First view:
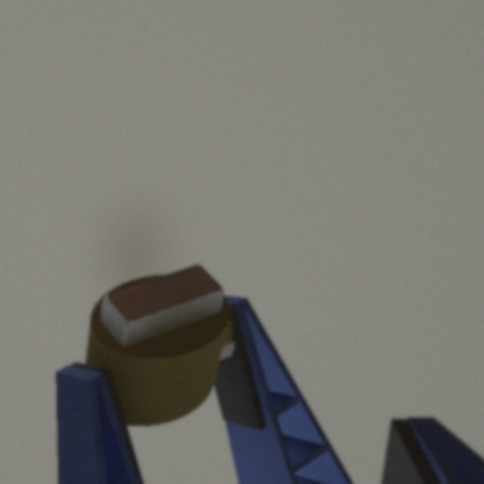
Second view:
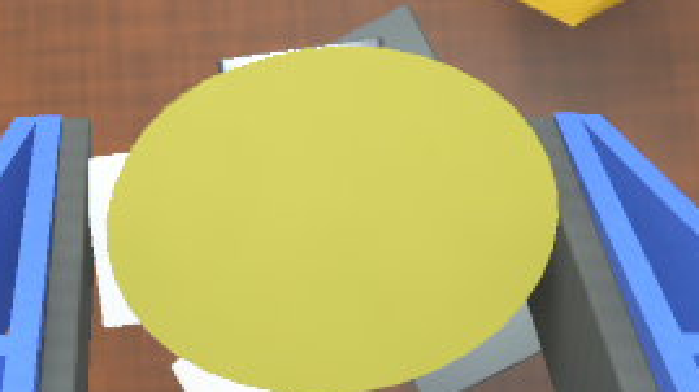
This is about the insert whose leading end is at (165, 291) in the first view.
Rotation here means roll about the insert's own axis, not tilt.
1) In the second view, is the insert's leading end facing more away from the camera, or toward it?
Away
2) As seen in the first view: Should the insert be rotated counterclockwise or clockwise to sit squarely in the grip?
Counterclockwise
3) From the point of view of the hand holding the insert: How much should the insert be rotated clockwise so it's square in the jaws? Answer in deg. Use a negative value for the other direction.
8
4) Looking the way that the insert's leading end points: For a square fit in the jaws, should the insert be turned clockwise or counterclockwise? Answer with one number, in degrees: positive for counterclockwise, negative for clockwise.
-8
